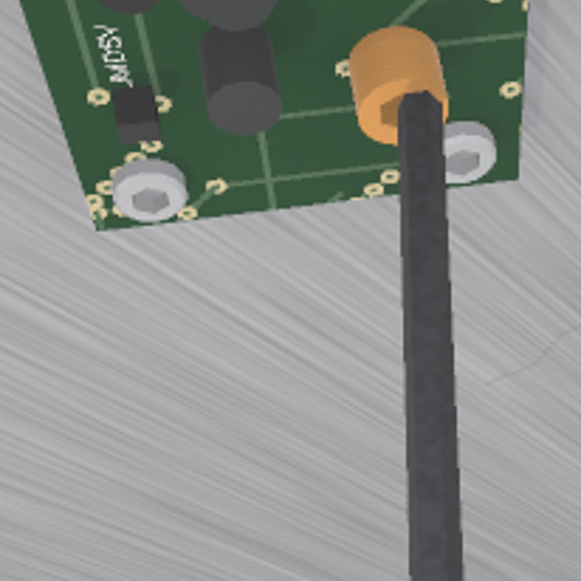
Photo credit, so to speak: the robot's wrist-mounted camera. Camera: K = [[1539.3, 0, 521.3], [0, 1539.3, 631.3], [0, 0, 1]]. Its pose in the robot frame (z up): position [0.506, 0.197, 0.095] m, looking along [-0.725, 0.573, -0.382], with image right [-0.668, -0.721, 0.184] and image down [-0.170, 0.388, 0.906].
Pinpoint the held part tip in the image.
(419, 105)
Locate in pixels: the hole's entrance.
(403, 112)
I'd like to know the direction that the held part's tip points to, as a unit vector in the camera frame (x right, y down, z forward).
[-0.06, -0.89, 0.46]
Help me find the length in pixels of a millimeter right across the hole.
12.7
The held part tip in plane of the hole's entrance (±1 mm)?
yes
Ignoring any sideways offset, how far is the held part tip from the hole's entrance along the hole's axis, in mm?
1 mm
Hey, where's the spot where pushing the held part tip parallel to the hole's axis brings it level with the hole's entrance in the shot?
(418, 96)
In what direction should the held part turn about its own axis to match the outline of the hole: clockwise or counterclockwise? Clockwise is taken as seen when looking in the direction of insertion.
counterclockwise
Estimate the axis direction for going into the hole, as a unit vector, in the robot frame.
[0.00, 0.00, -1.00]
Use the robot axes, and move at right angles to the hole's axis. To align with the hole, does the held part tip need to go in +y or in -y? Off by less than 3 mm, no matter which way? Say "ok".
ok
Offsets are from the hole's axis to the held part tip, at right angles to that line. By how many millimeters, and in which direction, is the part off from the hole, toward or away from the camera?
1 mm toward the camera
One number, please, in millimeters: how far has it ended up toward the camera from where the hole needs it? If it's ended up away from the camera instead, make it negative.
+1 mm
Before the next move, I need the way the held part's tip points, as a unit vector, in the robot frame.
[-0.14, -0.04, -0.99]
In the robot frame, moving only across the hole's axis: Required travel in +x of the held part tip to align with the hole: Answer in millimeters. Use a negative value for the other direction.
0
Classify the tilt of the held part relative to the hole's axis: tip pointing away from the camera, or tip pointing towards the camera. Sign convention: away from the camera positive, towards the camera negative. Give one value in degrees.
5
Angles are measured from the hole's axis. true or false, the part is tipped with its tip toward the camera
false
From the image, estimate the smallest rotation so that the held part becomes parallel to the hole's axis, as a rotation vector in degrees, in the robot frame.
[2, -8, 0]
